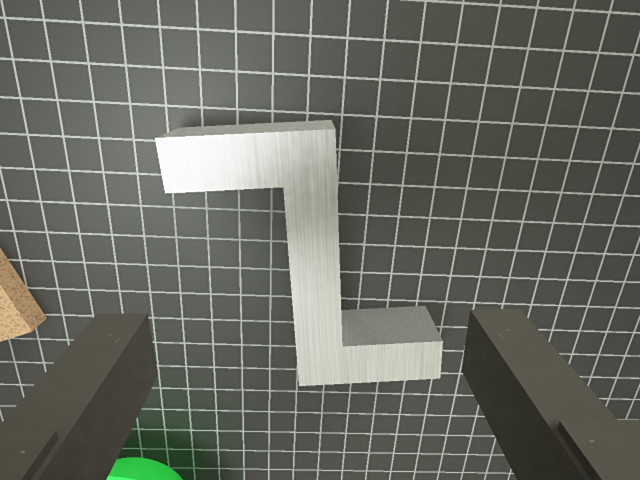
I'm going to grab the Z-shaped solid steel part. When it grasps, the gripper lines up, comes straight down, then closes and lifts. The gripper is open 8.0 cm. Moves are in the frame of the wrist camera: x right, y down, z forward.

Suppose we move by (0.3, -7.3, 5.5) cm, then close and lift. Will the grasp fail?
Yes

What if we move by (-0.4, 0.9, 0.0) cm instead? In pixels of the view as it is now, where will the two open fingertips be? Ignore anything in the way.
(139, 379) and (449, 374)

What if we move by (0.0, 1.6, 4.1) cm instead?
(199, 361) and (425, 358)

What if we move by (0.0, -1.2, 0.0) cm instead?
(152, 297) and (463, 293)

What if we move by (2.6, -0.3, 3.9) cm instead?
(271, 307) and (499, 304)

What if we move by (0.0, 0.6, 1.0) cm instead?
(167, 355) and (452, 351)

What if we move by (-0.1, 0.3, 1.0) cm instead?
(165, 344) and (449, 340)

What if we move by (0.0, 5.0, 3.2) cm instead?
(192, 470) and (432, 465)
